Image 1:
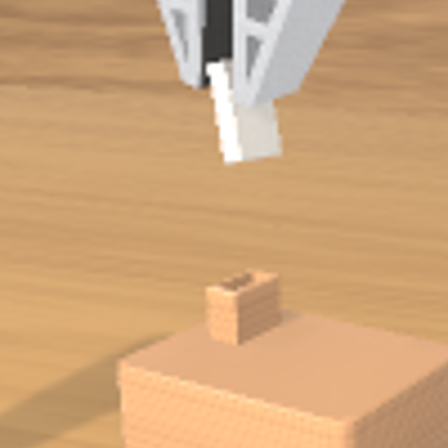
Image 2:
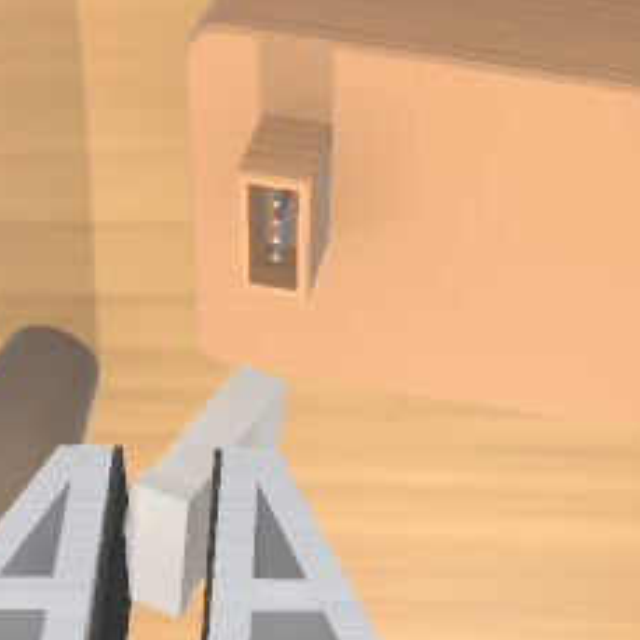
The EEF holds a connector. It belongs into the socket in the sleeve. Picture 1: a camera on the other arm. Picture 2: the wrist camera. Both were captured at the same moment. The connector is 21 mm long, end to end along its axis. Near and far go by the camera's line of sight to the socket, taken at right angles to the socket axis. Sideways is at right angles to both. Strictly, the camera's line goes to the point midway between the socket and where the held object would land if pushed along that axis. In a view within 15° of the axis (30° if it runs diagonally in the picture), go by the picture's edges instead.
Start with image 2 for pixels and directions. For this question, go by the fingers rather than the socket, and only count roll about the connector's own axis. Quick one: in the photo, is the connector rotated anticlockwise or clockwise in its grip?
It's rotated clockwise in its grip.
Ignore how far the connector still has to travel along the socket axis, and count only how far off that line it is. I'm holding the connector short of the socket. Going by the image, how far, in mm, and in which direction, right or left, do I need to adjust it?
5 mm, left
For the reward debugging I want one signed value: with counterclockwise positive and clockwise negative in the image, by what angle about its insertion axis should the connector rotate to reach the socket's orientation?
4°
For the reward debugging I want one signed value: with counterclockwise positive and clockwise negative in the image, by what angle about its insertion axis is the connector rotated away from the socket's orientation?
-4°
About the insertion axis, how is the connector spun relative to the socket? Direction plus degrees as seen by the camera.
CW 4°
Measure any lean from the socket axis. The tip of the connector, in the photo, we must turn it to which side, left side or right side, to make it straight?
left
